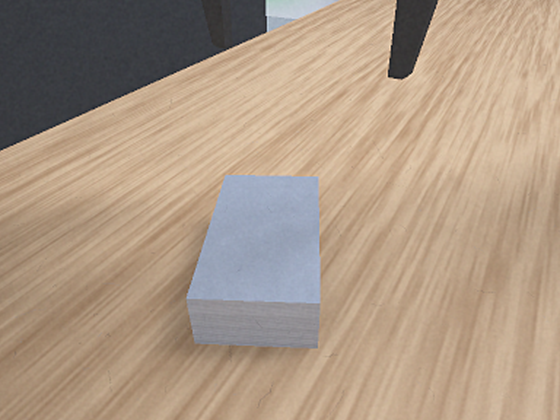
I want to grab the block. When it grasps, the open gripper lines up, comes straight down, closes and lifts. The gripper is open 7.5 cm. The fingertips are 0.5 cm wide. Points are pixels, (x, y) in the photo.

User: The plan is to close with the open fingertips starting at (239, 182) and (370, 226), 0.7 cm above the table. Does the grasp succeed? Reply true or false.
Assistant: false
